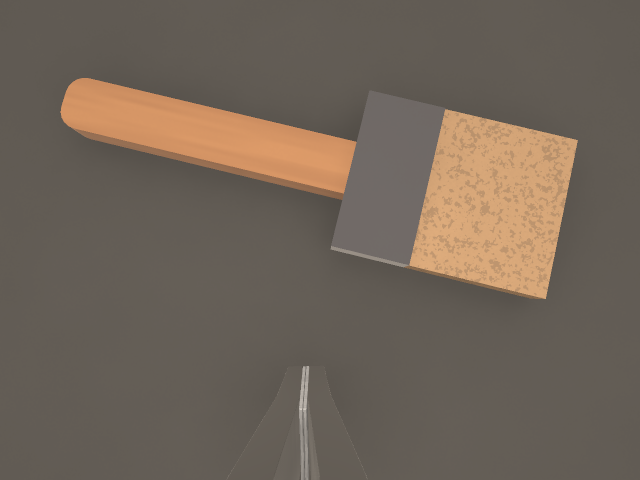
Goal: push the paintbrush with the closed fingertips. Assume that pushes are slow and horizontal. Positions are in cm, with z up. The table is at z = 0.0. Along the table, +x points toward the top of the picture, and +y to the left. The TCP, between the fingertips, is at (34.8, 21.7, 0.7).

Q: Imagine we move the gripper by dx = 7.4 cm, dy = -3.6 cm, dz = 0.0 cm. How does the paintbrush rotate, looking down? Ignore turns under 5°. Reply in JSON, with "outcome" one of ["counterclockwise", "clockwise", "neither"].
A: {"outcome": "counterclockwise"}
